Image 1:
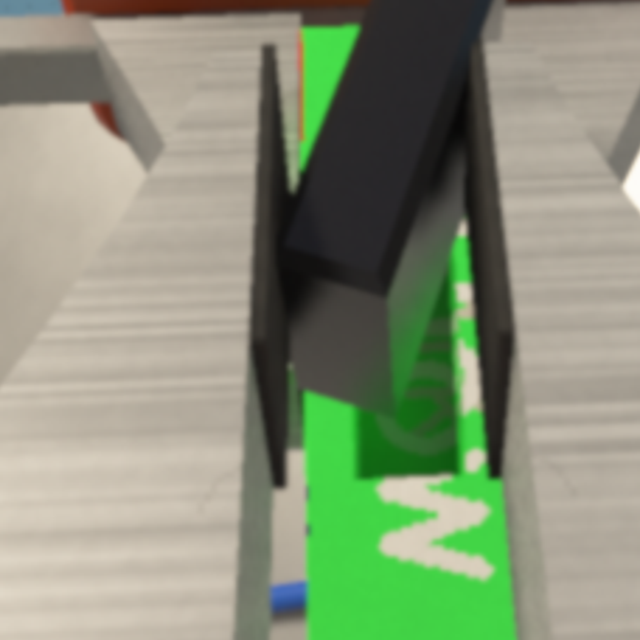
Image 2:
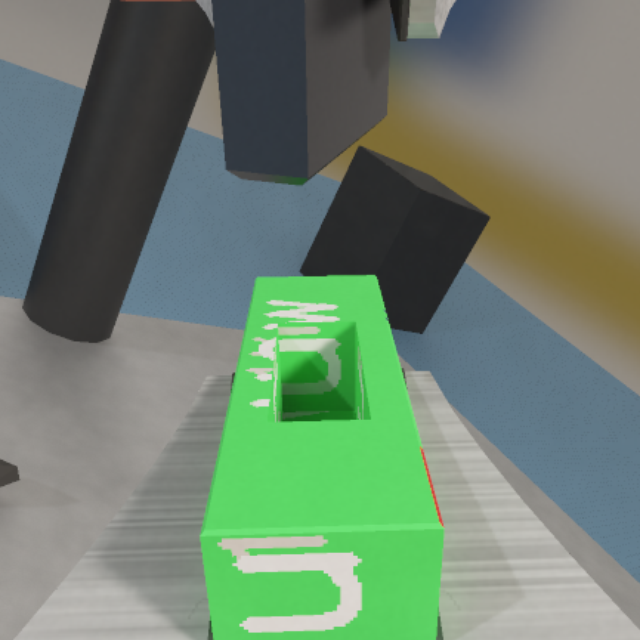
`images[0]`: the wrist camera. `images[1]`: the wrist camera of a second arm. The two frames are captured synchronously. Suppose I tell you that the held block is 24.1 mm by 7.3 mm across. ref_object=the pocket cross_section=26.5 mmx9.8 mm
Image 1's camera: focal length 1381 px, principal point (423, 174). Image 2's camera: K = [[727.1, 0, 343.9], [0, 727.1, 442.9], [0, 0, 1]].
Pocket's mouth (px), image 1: (404, 327)
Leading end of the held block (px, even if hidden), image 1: (399, 259)
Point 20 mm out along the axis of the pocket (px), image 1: (405, 263)
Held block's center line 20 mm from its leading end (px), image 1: (394, 130)
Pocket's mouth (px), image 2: (317, 364)
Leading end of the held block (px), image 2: (316, 149)
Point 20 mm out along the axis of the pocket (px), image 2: (312, 172)
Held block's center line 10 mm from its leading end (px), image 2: (314, 28)
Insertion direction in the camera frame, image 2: [0.01, 0.87, 0.50]
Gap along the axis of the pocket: 22.0 mm
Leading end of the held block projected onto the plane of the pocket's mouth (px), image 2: (321, 363)
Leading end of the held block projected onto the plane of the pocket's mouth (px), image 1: (400, 330)
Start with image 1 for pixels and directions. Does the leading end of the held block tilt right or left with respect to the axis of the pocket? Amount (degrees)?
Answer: Right, 0.9°
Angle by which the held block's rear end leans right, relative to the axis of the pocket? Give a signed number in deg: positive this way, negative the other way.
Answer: -0.9
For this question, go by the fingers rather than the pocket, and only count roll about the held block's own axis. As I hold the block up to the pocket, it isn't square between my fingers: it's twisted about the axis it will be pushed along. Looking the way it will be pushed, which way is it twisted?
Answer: Clockwise
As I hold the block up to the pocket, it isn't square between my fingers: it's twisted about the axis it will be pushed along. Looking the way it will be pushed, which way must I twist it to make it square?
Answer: Counterclockwise
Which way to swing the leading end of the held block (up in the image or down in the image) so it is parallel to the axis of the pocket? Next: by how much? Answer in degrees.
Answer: Up, 6.5°
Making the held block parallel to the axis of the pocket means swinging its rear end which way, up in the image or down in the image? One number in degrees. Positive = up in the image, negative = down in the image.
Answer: -6.5
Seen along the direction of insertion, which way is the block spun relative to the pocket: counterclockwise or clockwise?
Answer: It's spun clockwise.
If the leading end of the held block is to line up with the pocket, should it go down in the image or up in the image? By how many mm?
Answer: Up, 0.3 mm
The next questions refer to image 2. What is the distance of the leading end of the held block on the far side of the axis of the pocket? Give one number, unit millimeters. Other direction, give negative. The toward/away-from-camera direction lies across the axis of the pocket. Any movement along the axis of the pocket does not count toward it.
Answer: +0.2
